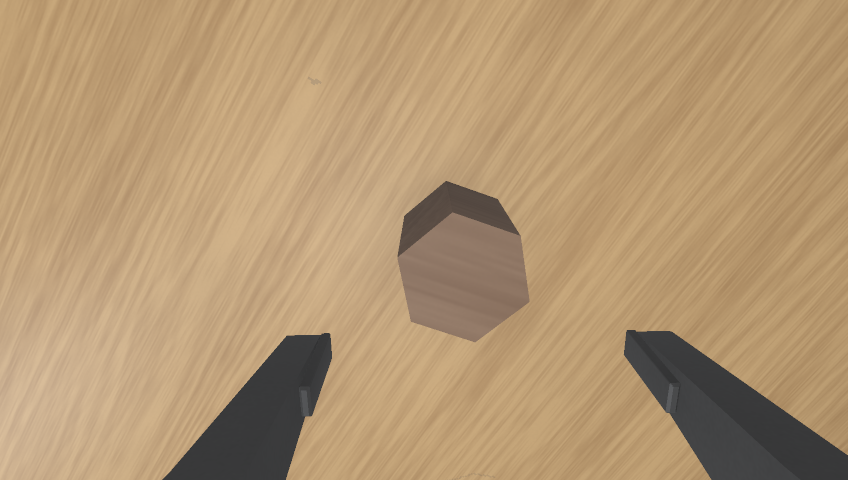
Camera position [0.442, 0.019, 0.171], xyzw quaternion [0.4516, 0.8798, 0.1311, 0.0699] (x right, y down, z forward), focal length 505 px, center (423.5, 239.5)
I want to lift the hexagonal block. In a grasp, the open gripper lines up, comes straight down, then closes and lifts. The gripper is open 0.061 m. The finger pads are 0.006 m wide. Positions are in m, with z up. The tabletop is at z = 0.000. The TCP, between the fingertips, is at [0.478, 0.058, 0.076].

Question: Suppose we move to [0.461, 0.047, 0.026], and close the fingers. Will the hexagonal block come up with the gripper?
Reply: No.
